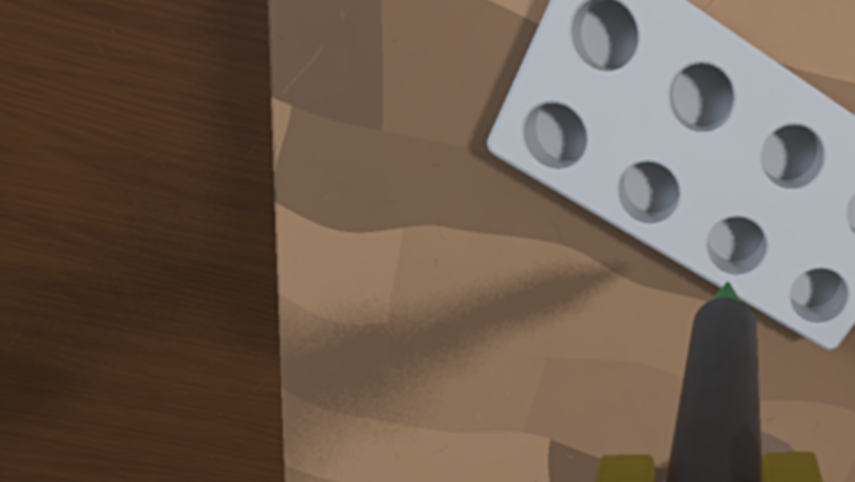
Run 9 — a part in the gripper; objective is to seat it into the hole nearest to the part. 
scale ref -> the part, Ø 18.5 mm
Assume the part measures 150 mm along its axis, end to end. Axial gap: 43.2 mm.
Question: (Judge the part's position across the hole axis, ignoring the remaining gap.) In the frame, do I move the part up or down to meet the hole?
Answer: up
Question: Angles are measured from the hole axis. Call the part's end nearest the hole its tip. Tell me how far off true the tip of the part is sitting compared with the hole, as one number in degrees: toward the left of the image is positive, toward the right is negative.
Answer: -2.1°
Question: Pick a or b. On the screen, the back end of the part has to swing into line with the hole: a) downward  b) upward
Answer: b
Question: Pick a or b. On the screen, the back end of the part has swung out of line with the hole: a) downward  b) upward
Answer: a
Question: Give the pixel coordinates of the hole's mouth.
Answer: (736, 246)
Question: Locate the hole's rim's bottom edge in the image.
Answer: (736, 275)
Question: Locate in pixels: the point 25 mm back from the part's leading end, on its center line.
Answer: (725, 311)
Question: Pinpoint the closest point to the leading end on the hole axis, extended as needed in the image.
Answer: (740, 281)
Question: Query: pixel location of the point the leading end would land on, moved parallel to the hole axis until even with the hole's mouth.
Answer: (726, 249)
